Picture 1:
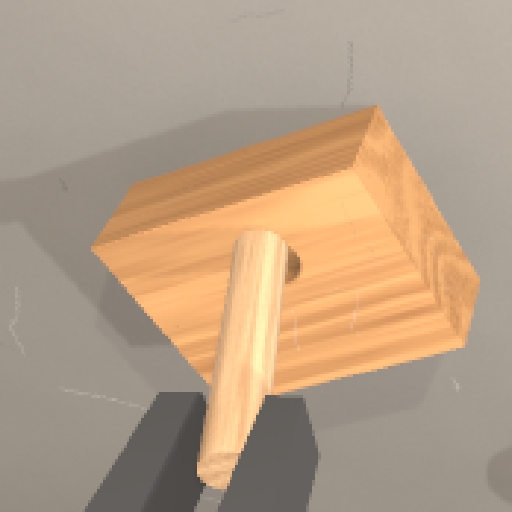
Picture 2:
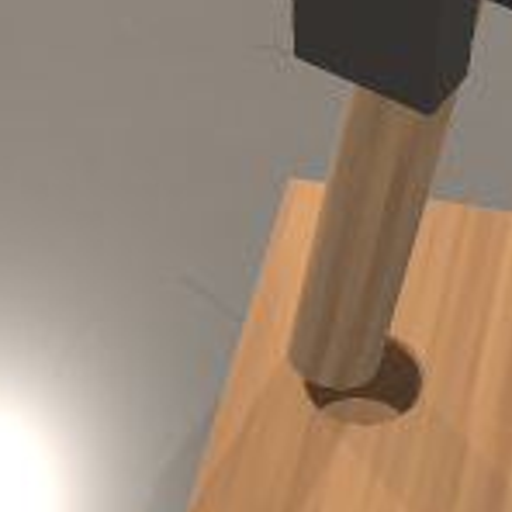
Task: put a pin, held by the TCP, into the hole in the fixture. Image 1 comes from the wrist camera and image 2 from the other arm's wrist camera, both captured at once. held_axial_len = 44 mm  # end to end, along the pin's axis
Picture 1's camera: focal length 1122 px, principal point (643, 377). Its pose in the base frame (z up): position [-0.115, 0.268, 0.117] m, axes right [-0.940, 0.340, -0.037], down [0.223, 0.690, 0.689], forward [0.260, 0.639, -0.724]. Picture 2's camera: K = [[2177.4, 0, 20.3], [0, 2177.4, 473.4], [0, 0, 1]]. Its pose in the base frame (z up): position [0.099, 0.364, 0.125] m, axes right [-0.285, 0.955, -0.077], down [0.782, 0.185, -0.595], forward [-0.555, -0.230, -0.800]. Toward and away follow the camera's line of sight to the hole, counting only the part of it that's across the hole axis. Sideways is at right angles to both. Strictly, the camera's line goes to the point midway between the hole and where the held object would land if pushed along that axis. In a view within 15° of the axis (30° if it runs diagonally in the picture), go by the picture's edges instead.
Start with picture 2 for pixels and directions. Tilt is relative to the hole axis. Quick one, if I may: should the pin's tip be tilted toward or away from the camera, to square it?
Away
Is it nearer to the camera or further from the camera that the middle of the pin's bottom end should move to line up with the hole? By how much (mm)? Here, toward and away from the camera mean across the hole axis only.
Nearer, 1.5 mm
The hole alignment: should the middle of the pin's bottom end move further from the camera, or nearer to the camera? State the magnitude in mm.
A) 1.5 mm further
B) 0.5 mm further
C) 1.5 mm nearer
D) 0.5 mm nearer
C
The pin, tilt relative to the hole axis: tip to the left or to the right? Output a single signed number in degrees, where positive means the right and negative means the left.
-8.2
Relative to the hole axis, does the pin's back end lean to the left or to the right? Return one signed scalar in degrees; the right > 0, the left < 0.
8.2
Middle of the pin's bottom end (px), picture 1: (261, 249)
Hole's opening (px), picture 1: (268, 262)
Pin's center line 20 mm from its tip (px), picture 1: (248, 341)
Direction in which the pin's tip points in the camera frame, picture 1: [-0.13, -0.73, 0.67]
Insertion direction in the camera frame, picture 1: [0.04, -0.69, 0.72]
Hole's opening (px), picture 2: (363, 377)
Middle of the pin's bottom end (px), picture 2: (332, 355)
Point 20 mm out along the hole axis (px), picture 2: (376, 213)
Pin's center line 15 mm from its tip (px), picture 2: (368, 222)
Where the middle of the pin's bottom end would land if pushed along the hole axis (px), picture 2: (332, 362)
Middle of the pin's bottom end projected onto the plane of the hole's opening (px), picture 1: (263, 246)
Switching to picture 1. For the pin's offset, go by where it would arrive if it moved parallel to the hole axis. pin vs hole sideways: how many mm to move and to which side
1.6 mm, right
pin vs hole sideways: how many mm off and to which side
1.6 mm, left
